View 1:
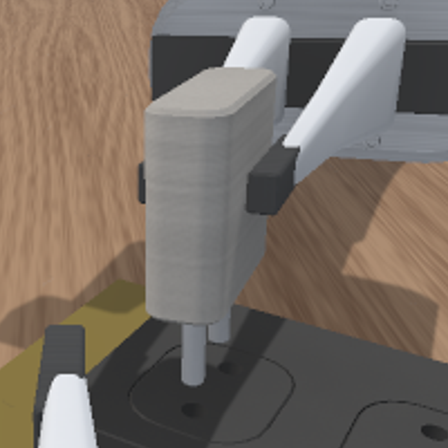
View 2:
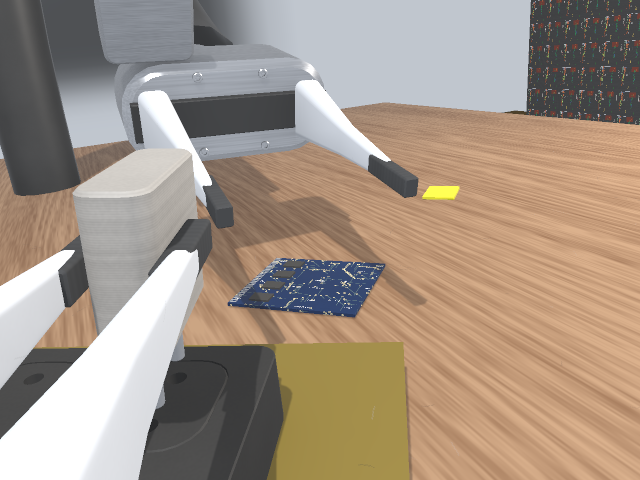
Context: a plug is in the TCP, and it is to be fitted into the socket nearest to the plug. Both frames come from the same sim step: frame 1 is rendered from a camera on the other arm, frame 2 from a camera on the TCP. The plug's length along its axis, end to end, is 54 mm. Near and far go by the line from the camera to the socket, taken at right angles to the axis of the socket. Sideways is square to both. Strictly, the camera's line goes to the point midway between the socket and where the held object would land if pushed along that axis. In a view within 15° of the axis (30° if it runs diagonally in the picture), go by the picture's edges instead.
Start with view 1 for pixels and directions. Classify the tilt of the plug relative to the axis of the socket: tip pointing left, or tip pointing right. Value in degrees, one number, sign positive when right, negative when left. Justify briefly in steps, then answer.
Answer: Tip at (206, 360)
50 mm back along its center line: (215, 108)
If it were straight, that would be at (239, 112)
The difference has a component of 24.9 px left
At about 5.8 px/mm, that's 24.9 / 5.8 = 4.3 mm
Its top leans asin(4.3 / 50) = 5° that way, so its tip points right
Answer: 5

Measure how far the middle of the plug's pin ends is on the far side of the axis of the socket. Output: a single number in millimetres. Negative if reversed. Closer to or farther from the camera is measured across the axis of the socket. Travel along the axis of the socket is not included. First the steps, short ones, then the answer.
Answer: View 1: tip at (206, 360), socket at (213, 388)
View 2: tip at (166, 379), socket at (162, 400)
Let g be the gap along the axis, d the offset away from view 1's camera, and s the offset to the right in view 1
s ≈ -2.2 mm
In view 1 it looks 5.5 mm out along the axis: 0.85 g + 0.53 d = 5.5
In view 2 it looks 4.6 mm out along the axis: 0.84 g - 0.54 d + 0.11 s = 4.6
Solving: g = 6.1 mm, d = 0.6 mm
Answer: 0.6

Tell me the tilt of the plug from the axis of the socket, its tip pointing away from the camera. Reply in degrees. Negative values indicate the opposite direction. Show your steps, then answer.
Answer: If it were straight, the plug would be seen about 60° from end-on
It's seen about 62° from end-on
Its top leans 62 - 60 = 2° farther from the camera, so its tip points closer to the camera
Answer: -2

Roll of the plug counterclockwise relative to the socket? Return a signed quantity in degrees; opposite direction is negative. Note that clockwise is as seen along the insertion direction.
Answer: 7

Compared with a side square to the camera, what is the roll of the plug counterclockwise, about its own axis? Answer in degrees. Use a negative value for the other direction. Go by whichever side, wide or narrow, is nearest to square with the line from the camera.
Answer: -15
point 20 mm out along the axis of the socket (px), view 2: (146, 331)
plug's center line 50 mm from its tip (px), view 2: (142, 183)
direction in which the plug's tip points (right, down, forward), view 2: [0.00, 0.93, 0.36]
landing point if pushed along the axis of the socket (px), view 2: (171, 400)
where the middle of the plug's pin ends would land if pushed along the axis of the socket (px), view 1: (202, 385)

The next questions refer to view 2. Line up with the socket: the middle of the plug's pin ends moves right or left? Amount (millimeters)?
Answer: left, 2.0 mm

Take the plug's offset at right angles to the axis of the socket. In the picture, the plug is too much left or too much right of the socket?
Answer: Too much right
